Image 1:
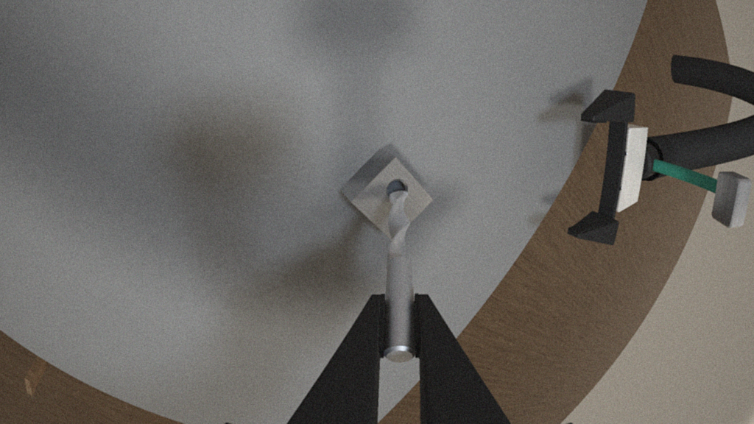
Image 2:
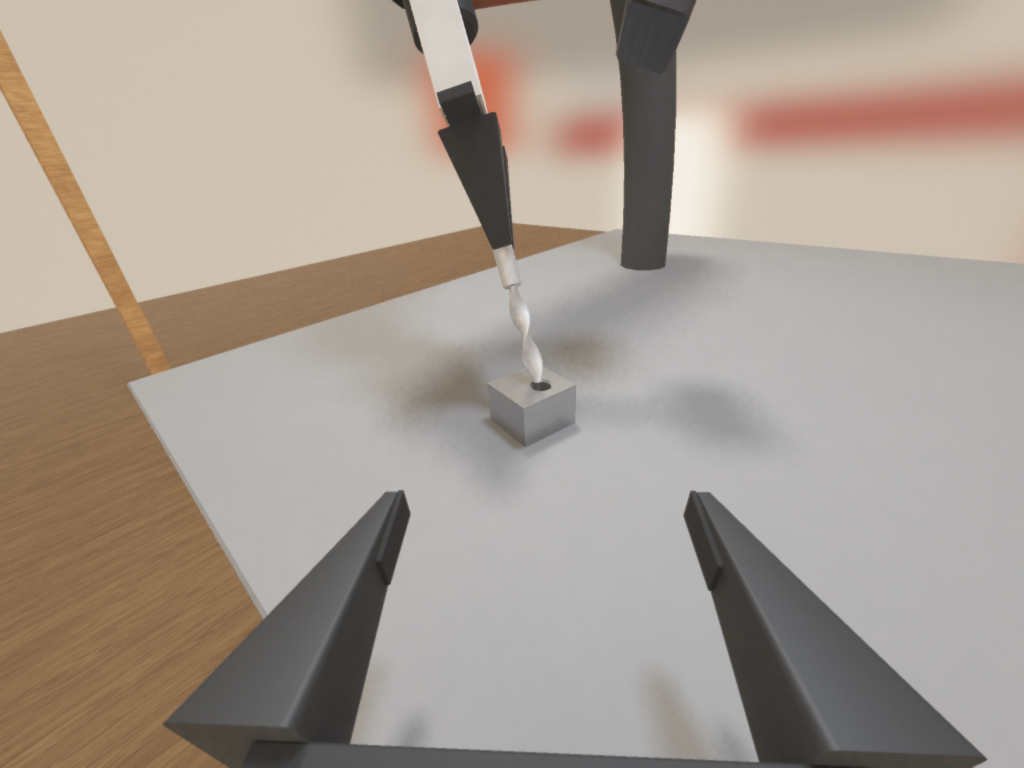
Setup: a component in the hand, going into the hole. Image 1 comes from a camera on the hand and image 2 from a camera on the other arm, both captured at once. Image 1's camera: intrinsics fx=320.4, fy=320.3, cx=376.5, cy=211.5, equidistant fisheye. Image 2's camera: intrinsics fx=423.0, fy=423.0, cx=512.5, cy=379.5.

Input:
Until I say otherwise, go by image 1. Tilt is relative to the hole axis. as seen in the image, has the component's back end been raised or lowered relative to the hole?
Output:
it's been lowered.
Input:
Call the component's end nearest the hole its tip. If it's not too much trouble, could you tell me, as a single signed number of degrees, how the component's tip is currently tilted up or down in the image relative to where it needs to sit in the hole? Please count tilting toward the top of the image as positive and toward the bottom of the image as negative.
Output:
+15°
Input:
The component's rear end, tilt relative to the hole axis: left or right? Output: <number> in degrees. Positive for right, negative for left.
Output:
-21
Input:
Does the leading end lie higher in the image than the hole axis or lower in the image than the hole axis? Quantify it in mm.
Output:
lower, 2.3 mm
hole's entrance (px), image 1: (397, 190)
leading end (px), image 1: (398, 194)
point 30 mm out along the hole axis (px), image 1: (416, 204)
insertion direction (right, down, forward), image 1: [-0.32, -0.34, 0.88]
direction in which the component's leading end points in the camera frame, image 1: [0.05, -0.58, 0.81]
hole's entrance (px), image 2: (541, 385)
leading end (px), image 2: (538, 381)
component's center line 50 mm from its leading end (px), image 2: (518, 309)
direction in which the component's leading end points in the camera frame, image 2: [0.26, 0.96, 0.09]
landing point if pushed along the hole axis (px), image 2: (538, 384)
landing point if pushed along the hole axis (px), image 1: (397, 193)
